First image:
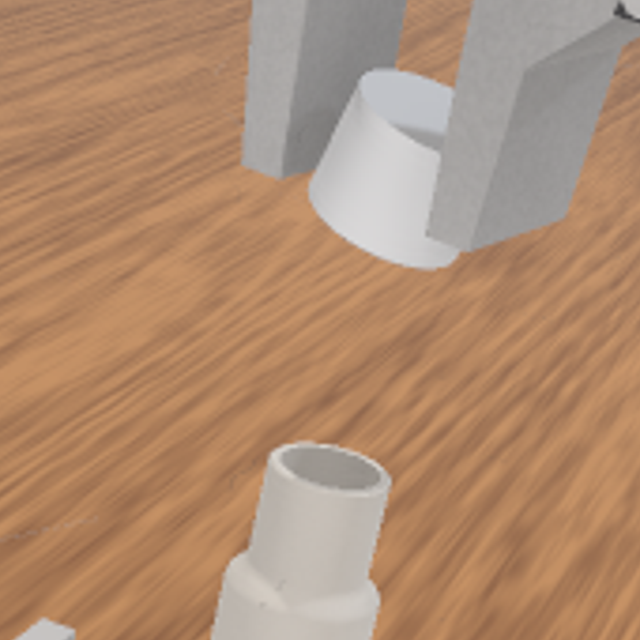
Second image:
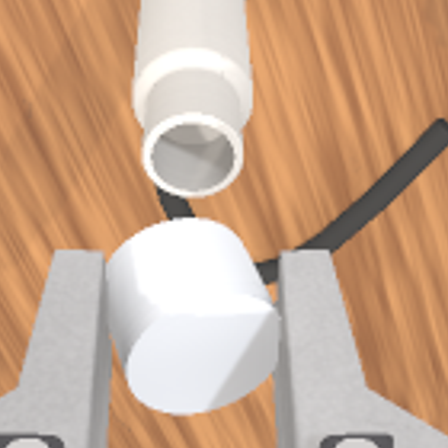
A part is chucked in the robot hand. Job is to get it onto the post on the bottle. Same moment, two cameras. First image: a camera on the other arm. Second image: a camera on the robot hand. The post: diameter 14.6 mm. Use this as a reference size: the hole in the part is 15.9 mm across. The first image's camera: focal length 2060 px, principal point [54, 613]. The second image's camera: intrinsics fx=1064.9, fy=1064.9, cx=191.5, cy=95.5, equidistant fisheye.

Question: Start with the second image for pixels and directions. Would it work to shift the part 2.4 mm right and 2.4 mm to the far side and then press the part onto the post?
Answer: Not yet. Swing the part's tail end 17° left, pivoting on its leading end. Then make that move, and slide it straight on.

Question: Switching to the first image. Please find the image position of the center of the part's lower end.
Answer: [382, 221]

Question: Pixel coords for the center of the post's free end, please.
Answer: [330, 467]

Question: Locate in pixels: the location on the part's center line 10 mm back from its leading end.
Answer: [422, 145]

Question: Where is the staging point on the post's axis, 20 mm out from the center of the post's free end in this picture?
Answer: [368, 306]

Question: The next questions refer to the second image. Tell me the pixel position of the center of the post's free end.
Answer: [192, 157]

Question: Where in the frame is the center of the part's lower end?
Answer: [173, 278]

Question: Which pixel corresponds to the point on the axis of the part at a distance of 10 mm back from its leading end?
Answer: [197, 334]

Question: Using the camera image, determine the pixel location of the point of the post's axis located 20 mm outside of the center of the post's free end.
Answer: [192, 246]

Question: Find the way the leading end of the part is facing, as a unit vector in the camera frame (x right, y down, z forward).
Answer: [-0.29, -0.51, 0.81]

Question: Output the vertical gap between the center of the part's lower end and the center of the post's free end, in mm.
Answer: 28.9

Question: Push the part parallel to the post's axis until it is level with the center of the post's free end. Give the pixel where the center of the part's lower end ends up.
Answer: [176, 143]

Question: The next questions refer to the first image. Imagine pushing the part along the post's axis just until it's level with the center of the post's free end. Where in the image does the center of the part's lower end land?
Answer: [327, 456]

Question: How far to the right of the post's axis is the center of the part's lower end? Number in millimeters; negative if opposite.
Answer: -0.7

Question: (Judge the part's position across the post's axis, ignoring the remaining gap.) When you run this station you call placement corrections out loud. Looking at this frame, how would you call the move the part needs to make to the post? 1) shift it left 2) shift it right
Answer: 2
